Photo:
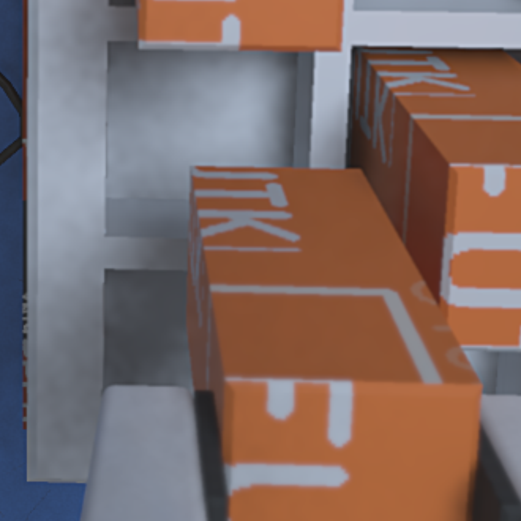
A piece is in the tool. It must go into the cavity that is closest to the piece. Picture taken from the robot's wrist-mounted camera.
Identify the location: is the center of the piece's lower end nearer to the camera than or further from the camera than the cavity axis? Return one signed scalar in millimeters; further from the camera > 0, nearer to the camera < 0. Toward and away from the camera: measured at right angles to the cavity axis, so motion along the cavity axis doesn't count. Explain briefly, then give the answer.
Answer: Leading end at [271, 244], cavity at [208, 142]
Gap along the axis ≈ 16.7 mm
Pushed straight in, it lands at [258, 200]
Its miss has a component of 68.8 px further from the camera
Scale that way ≈ 6.58 px/mm
Offset = 68.8 / 6.58 = 10.5 mm
Answer: +10.5

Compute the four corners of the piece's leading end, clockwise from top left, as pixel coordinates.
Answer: [196, 169], [353, 172], [345, 318], [191, 315]

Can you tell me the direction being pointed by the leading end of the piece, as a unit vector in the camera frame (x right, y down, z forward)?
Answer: [0.03, -0.19, 0.98]

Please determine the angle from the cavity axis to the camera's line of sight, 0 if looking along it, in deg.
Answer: 18

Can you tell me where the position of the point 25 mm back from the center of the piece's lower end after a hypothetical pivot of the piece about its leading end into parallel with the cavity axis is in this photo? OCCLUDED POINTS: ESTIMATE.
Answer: [297, 329]
